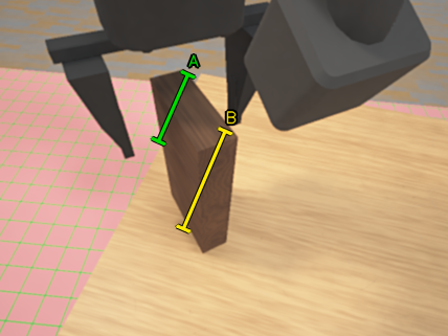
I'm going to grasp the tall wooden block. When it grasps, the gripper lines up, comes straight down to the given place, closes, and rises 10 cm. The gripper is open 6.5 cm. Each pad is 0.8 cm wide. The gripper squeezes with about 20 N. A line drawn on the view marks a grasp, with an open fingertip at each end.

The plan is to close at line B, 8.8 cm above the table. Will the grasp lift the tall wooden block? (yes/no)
no
